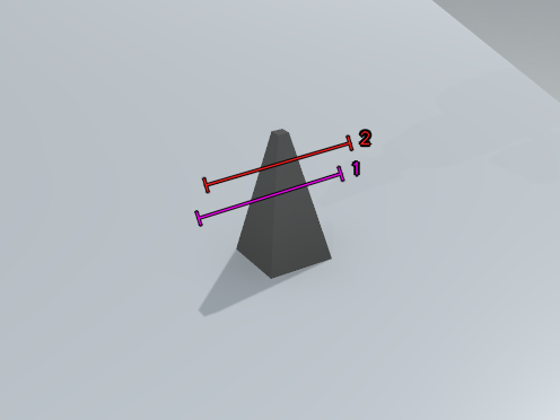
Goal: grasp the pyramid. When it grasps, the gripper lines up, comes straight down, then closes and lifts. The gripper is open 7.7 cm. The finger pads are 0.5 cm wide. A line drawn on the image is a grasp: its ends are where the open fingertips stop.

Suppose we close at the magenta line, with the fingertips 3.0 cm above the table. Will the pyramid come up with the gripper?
Yes
